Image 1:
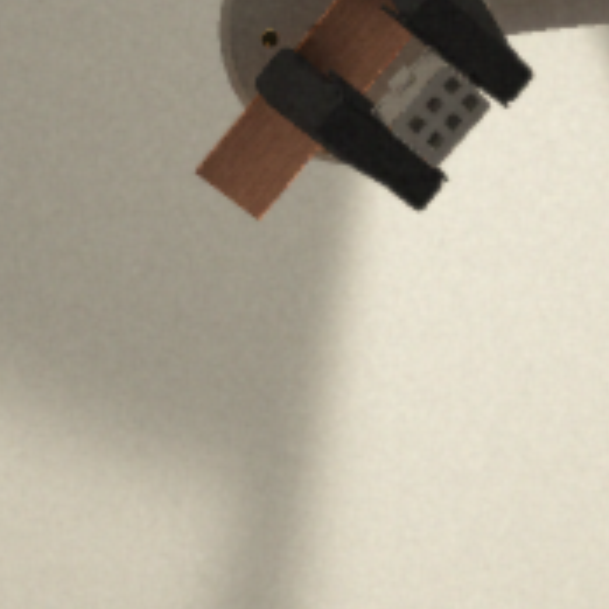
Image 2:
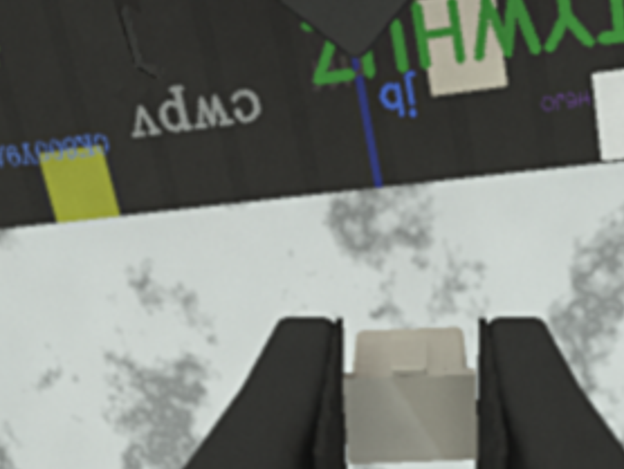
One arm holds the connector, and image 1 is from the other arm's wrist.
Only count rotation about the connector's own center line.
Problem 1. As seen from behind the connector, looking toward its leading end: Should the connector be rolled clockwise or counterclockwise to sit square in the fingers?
clockwise
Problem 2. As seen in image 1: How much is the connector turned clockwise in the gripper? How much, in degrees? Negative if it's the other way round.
2.3
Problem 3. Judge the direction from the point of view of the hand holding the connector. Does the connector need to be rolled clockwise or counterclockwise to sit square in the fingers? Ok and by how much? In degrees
clockwise, 2.3°
